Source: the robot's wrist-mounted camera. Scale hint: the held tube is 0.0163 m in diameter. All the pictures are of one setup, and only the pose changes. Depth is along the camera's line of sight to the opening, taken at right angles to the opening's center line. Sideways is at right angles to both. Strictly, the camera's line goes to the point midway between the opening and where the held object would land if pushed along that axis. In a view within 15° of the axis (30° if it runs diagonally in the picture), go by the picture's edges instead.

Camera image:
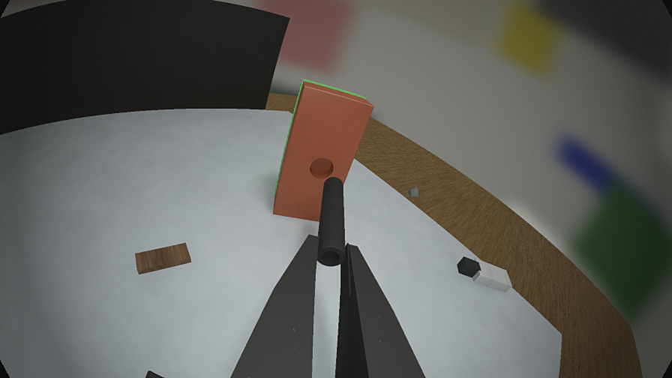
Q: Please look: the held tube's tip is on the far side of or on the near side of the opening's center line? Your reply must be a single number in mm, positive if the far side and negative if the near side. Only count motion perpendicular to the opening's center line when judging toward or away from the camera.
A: 9.2
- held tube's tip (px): (333, 185)
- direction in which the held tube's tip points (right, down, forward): [0.01, -0.49, 0.87]

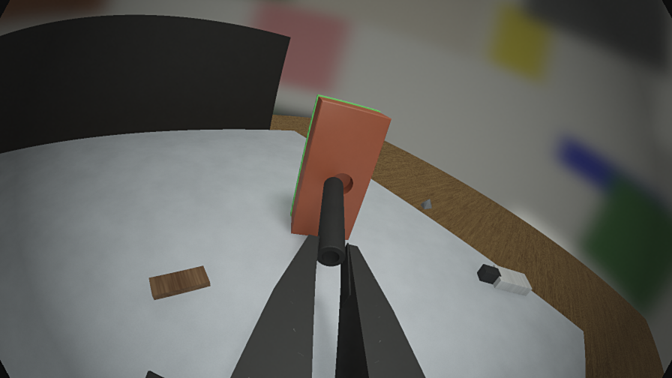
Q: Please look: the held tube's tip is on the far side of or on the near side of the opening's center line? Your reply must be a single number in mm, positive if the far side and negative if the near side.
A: -3.7
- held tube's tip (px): (333, 185)
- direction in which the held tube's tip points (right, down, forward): [0.01, -0.49, 0.87]

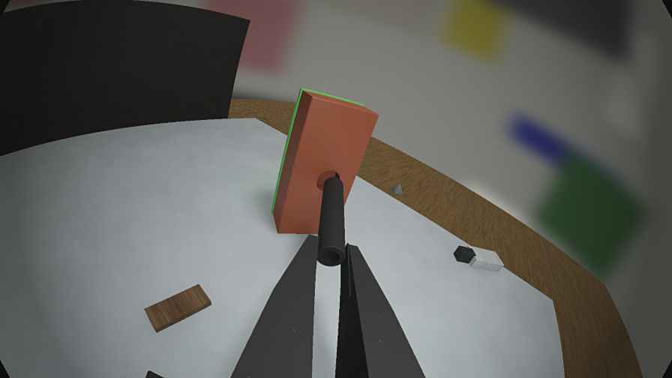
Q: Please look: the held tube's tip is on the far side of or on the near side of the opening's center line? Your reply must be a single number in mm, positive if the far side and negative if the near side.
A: 2.6
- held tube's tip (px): (333, 185)
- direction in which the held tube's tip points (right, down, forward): [0.01, -0.49, 0.87]

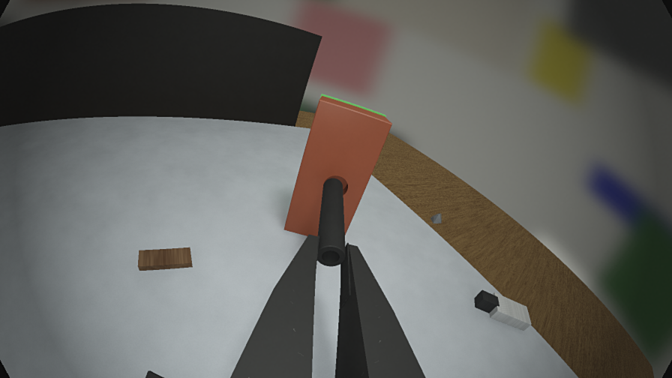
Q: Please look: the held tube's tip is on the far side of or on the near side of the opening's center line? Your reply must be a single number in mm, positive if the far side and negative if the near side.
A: -0.3
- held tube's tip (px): (333, 186)
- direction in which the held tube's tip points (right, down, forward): [0.00, -0.47, 0.88]

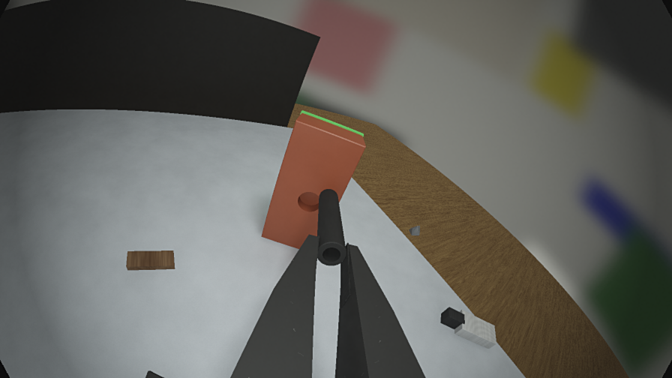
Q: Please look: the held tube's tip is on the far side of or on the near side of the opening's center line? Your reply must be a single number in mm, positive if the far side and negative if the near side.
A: -8.9
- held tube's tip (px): (328, 197)
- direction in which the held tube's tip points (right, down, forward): [-0.05, -0.34, 0.94]

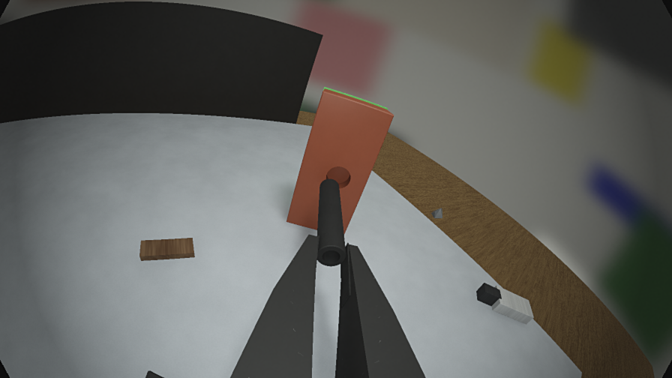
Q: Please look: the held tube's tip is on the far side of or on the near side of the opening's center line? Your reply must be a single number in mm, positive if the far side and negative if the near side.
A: 6.4
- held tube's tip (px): (329, 187)
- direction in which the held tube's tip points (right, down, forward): [-0.03, -0.46, 0.89]

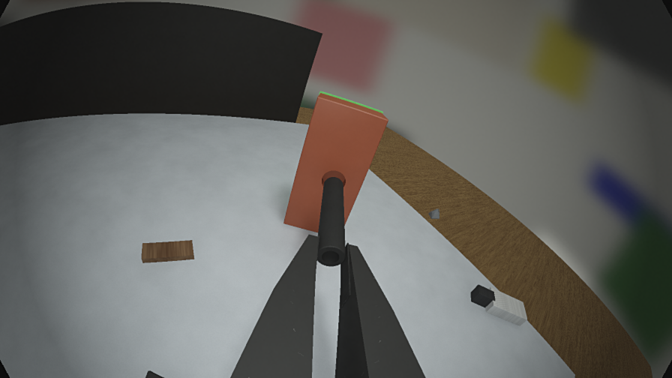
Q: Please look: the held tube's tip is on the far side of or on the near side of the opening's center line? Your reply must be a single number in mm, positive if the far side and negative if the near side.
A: 0.0
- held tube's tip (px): (333, 185)
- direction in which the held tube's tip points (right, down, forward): [0.01, -0.49, 0.87]

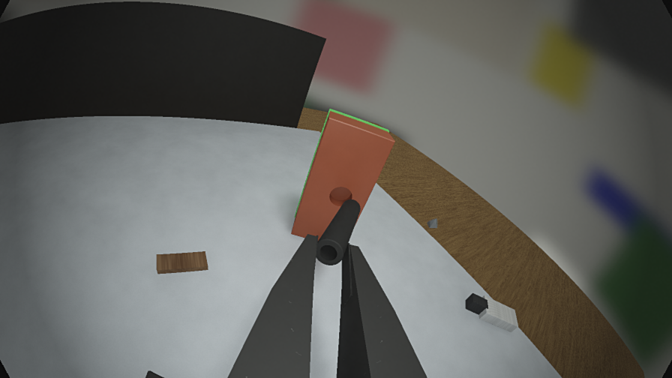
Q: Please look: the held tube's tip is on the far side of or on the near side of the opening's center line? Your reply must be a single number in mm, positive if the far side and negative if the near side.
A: 2.9
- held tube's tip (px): (351, 208)
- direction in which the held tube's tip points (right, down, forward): [0.21, -0.22, 0.95]
